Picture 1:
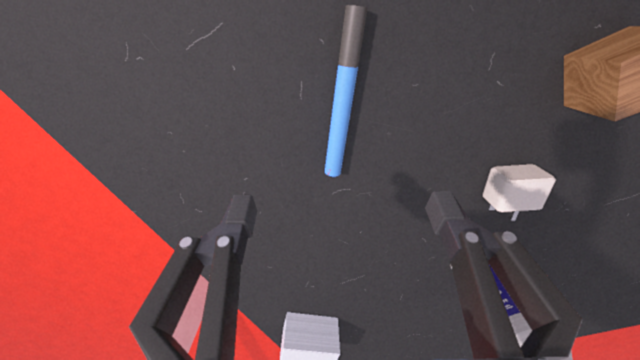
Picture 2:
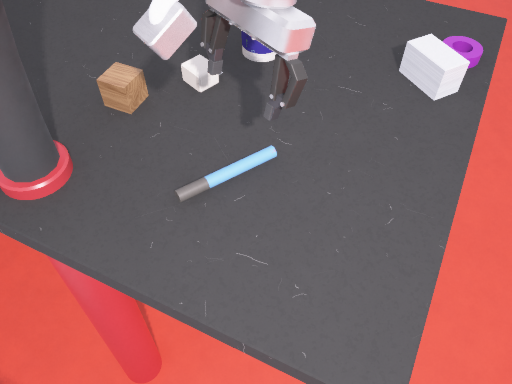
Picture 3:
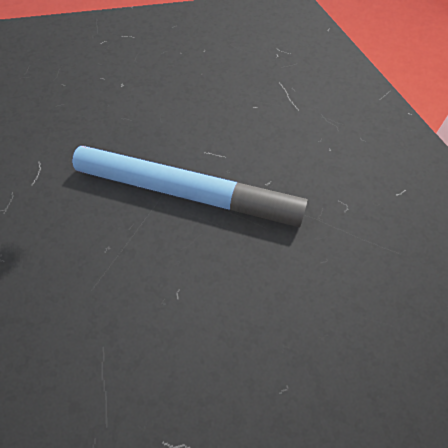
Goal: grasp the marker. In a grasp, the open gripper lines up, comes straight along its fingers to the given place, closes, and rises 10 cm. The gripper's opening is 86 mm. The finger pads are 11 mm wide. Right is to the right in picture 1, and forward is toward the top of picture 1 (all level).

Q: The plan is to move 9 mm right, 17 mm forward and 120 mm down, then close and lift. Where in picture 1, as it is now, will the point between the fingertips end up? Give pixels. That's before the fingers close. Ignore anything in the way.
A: (342, 105)

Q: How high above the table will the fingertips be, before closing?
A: 10 mm

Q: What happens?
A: It's held firmly, and lifts cleanly.

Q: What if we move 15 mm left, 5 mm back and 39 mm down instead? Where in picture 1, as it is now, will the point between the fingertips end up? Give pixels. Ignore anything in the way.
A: (313, 172)

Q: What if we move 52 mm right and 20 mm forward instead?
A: (457, 164)

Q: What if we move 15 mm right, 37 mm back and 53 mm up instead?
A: (385, 359)

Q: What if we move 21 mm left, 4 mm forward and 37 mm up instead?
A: (293, 253)

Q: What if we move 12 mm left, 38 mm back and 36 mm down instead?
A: (317, 214)

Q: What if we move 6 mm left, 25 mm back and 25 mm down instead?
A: (326, 209)

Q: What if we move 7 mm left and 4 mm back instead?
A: (327, 207)

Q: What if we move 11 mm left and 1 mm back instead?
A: (320, 203)
